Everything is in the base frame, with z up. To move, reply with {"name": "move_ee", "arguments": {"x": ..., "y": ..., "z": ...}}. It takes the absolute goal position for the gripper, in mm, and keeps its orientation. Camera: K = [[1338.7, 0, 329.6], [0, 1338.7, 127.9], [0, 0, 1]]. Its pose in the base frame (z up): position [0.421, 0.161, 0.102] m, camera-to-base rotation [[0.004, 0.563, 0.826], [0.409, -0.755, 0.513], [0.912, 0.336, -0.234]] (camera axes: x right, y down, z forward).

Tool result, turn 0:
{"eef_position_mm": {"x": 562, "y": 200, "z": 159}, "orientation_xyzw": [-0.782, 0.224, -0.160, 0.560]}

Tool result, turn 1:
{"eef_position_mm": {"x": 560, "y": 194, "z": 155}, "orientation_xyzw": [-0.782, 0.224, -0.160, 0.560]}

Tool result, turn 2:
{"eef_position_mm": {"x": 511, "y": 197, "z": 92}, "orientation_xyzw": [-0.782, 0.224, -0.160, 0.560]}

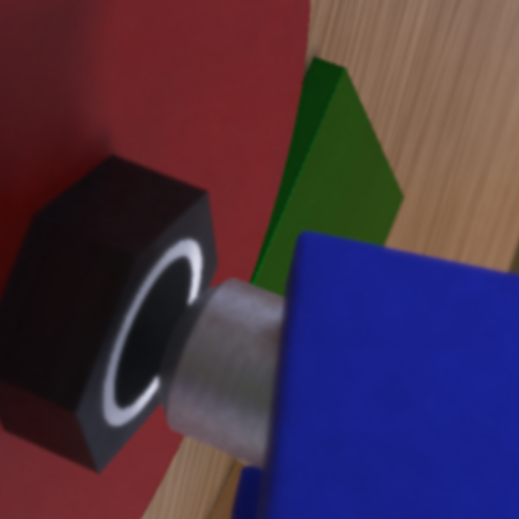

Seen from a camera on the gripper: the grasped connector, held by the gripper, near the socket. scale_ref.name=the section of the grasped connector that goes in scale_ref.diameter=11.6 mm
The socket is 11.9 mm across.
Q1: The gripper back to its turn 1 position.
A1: {"name": "move_ee", "arguments": {"x": 560, "y": 194, "z": 155}}
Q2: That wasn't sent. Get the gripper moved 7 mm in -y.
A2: {"name": "move_ee", "arguments": {"x": 511, "y": 190, "z": 92}}
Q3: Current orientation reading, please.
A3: [-0.782, 0.224, -0.160, 0.560]
